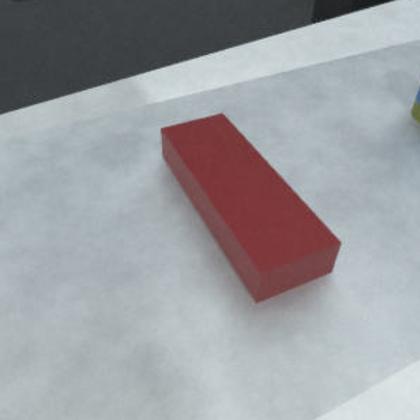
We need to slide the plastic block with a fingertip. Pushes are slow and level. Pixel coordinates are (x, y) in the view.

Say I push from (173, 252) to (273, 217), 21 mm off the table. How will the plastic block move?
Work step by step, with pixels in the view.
In the view, it goes mostly right.
The center of mass is at (236, 192). Projected to the push's height, it's at (237, 185).
The push's line passes below the center of mass.
Pushing right, below the center of mass, turns it counterclockwise.
Answer: It slides, and turns counterclockwise by about 25° (seen from above).
